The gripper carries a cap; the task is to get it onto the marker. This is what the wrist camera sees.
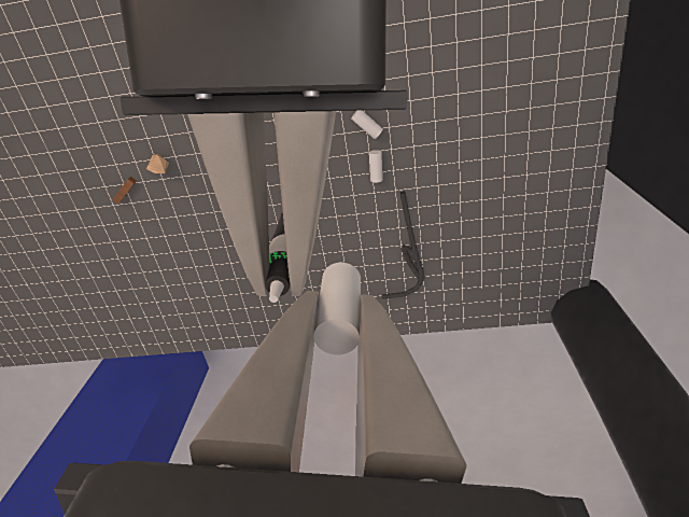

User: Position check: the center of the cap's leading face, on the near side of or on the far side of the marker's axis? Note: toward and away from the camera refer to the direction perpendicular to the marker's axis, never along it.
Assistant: near side
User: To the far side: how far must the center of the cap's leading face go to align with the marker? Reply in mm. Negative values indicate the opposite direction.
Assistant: 14.8
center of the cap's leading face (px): (341, 278)
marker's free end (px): (273, 299)
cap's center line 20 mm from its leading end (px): (338, 313)
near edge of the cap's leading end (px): (345, 262)
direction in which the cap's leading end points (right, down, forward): [0.04, -0.51, 0.86]
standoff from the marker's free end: 0.9 mm
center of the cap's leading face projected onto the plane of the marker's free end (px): (341, 276)
